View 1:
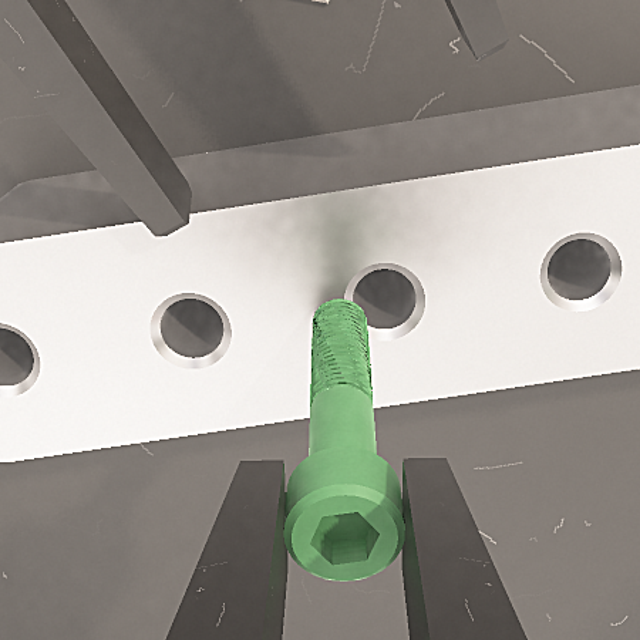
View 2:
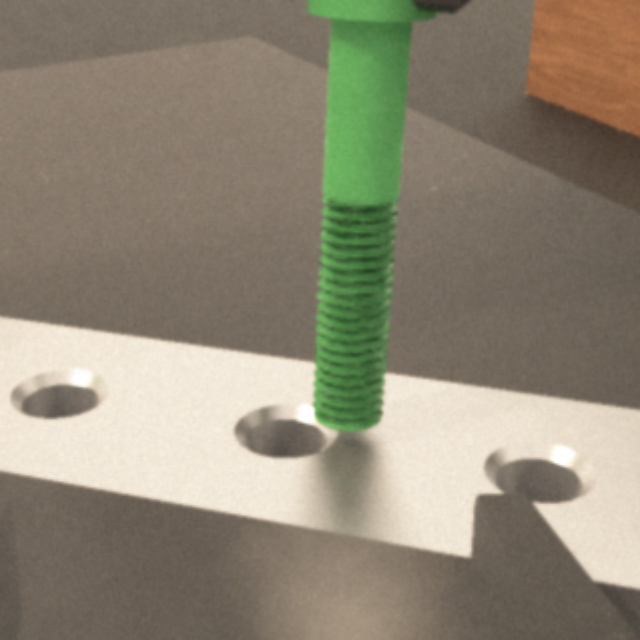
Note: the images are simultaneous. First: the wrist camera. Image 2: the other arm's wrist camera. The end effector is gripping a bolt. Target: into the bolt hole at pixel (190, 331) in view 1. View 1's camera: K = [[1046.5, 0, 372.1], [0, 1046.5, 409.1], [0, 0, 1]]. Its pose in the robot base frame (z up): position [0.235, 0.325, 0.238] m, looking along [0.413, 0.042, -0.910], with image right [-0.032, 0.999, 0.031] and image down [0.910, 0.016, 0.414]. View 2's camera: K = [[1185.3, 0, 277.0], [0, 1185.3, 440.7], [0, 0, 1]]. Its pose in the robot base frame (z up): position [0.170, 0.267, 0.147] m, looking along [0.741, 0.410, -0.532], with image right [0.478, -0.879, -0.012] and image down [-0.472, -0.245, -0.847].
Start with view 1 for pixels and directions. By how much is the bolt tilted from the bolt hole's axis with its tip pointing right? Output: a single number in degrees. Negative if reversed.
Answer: -2
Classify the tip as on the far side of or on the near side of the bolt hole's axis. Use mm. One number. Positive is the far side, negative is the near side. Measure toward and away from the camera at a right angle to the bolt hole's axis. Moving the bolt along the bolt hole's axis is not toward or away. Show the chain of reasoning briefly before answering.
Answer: View 1: tip at (339, 322), bolt hole at (190, 331)
View 2: tip at (347, 417), bolt hole at (539, 471)
Let g be the gap along the axis, d the offset away from view 1's camera, and s the offset to the right in view 1
s ≈ 25.8 mm
In view 1 it looks -10.6 mm out along the axis: 0.37 g + 0.91 d - 0.17 s = -10.6
In view 2 it looks 4.1 mm out along the axis: 0.84 g + 0.49 d + 0.22 s = 4.1
Solving: g = 2.8 mm, d = -8.0 mm
Answer: -8.0
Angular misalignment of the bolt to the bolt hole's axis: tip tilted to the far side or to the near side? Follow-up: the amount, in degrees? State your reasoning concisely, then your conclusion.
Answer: If it were straight, the bolt would be seen about 20° from end-on
It's seen about 26° from end-on
Its tail end leans 26 - 20 = 6° to the far side, so its tip points to the near side
Answer: 6° to the near side
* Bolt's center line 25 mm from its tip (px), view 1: (341, 391)
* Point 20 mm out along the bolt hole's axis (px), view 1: (175, 374)
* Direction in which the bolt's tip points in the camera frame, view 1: [-0.04, -0.51, 0.86]
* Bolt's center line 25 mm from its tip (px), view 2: (357, 243)
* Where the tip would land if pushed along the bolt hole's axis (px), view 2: (346, 434)
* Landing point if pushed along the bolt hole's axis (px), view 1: (339, 317)
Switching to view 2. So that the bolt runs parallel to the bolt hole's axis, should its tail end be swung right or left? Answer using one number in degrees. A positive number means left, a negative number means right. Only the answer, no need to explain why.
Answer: +1
